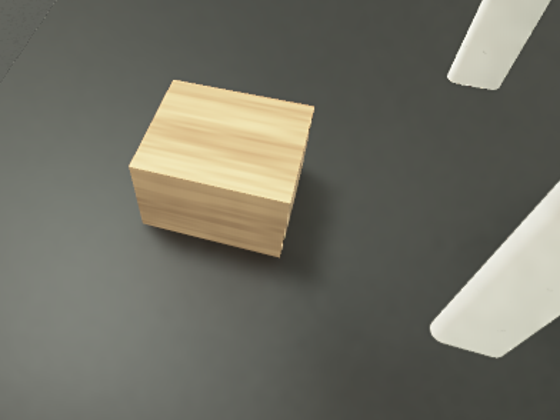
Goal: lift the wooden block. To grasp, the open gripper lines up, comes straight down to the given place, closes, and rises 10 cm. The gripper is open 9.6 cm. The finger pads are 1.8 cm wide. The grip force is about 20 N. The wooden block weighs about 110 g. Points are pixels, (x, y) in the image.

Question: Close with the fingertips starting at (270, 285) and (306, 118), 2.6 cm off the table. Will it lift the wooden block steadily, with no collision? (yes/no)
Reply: yes
